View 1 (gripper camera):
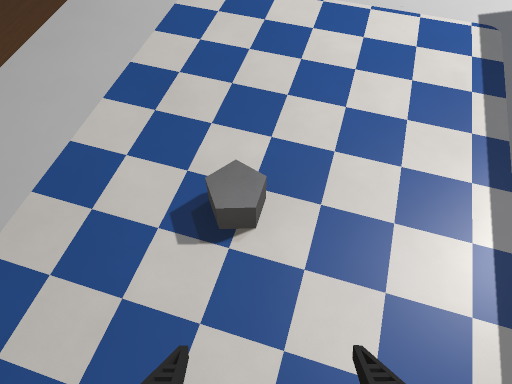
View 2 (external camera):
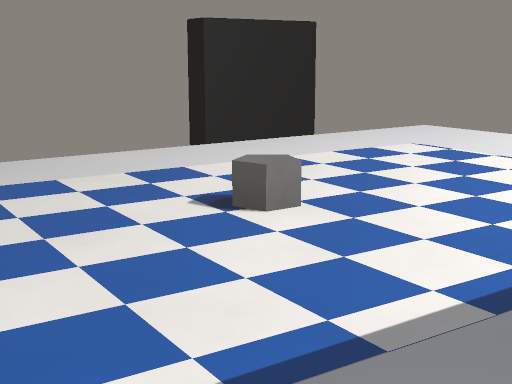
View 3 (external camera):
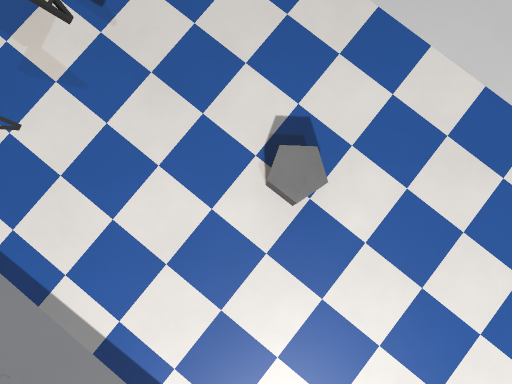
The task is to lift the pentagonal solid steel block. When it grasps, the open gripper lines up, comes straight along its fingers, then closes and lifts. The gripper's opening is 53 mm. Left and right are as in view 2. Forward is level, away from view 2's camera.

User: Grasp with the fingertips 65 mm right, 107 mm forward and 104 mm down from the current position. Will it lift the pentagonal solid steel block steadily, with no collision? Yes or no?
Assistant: Yes
